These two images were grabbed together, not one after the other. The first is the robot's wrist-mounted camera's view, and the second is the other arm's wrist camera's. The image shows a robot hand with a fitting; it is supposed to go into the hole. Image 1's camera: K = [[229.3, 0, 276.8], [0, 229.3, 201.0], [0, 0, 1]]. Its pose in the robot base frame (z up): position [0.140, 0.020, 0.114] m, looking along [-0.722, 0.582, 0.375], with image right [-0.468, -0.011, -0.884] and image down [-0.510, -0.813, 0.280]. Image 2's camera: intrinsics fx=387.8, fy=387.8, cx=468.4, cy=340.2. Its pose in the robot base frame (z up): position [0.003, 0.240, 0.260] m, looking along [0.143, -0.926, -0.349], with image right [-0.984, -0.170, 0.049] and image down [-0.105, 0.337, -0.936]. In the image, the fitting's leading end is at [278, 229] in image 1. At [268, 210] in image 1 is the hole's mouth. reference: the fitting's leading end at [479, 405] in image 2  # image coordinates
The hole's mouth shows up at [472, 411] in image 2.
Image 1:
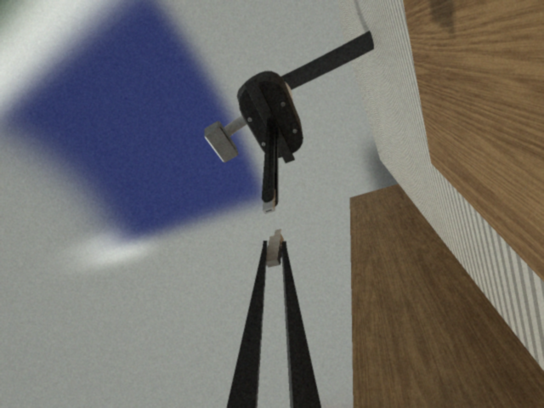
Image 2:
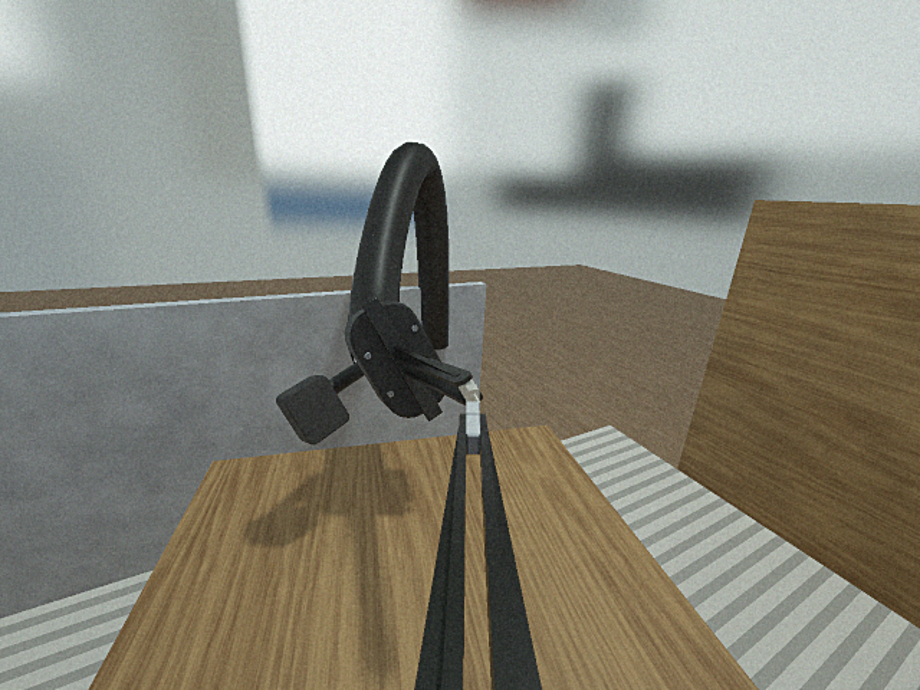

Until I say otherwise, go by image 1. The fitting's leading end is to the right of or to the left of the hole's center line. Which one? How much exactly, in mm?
right, 6.8 mm
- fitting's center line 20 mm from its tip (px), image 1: [274, 250]
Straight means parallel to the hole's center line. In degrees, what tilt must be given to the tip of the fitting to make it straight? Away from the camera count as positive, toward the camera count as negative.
-13°
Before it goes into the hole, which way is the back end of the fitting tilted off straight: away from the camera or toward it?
The back end is tilted 13° toward the camera.
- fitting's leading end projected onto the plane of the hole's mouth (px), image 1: [278, 210]
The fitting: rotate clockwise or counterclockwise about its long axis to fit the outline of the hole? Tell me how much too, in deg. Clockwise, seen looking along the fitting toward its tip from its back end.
Unclear from this view: probably between 10° clockwise and 23° counterclockwise. I'd look again from closer, or from another side.
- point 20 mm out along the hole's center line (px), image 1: [267, 232]
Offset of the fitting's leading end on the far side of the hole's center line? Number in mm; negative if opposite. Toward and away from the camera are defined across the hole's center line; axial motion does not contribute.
0.0
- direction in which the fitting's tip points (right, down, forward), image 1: [0.11, -0.51, 0.85]
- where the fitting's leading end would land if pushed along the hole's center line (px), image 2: [480, 425]
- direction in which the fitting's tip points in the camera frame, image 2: [0.25, 0.27, -0.93]
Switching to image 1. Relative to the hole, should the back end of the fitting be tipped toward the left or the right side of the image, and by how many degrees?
Toward the right side, 6 degrees
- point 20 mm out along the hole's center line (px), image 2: [472, 390]
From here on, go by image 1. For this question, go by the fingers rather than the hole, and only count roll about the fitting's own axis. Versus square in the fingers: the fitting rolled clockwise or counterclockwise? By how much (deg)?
Unclear from this view: somewhere between 12° counterclockwise and 45° counterclockwise. A closer look or another angle would help.
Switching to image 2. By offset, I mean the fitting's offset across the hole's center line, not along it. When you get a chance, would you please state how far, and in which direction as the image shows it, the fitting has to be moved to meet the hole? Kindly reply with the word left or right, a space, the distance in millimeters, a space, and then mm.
left 2.8 mm
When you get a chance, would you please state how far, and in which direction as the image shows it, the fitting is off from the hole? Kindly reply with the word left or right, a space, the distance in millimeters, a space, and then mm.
right 2.8 mm
